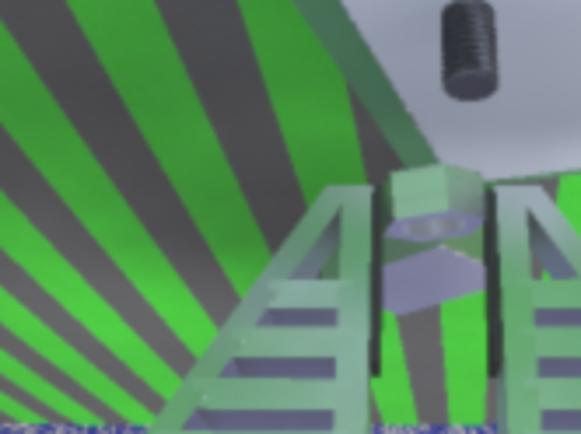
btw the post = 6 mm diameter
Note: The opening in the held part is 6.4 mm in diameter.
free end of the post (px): [470, 88]
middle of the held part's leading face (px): [430, 180]
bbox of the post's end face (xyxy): [442, 73, 498, 102]
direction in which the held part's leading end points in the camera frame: [-0.08, -0.97, 0.24]
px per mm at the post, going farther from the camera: 5.1
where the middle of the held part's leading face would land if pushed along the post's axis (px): [429, 116]
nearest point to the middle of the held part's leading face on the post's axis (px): [472, 153]

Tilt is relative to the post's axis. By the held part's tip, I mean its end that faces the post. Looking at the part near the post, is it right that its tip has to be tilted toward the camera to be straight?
No

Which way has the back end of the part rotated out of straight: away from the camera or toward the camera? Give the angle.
Away from the camera, 8°

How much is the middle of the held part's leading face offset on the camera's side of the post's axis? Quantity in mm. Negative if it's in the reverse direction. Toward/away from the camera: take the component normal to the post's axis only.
-5.7

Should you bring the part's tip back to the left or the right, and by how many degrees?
The right, 4°

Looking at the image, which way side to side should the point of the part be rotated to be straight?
Right
